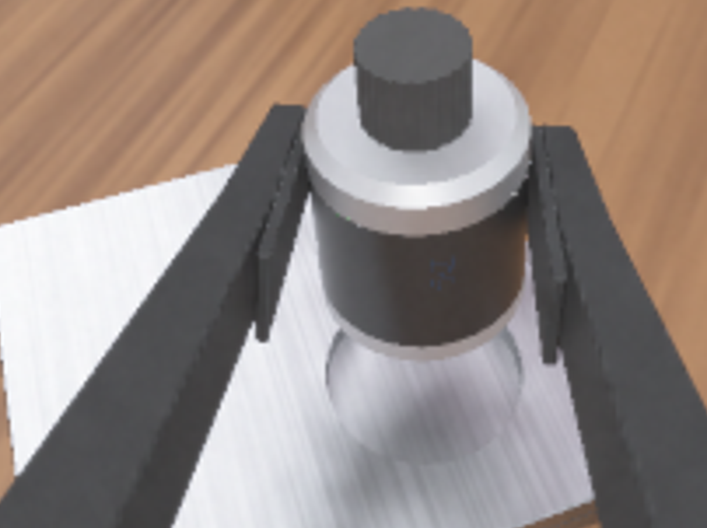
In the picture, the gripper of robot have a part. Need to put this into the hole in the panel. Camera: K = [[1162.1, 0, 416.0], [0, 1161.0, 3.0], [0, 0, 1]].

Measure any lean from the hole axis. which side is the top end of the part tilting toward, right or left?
left
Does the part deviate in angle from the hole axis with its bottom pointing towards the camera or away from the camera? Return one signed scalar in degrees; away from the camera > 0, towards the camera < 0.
-5
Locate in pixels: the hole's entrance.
(424, 368)
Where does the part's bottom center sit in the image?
(423, 283)
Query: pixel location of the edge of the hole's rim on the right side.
(522, 373)
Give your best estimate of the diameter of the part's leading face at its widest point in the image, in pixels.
175
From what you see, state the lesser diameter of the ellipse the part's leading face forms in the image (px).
140
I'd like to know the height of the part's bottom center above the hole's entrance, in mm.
22.8
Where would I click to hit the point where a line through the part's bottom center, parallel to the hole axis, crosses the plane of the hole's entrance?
(420, 360)
